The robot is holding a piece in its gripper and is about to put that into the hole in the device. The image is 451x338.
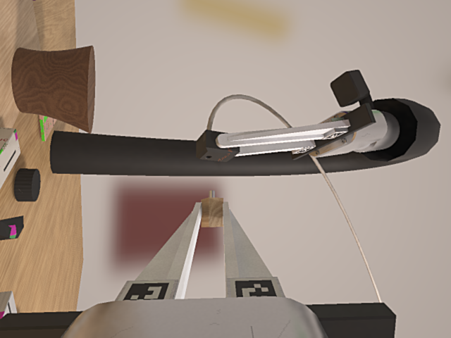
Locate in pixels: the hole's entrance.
(208, 157)

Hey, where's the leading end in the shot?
(211, 190)

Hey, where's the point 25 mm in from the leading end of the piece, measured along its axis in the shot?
(212, 225)

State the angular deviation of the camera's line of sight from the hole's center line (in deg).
71°

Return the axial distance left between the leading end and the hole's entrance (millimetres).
26.5 mm

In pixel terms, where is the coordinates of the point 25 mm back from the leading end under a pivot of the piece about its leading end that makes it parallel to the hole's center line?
(212, 225)

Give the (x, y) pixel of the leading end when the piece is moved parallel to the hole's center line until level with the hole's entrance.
(211, 156)
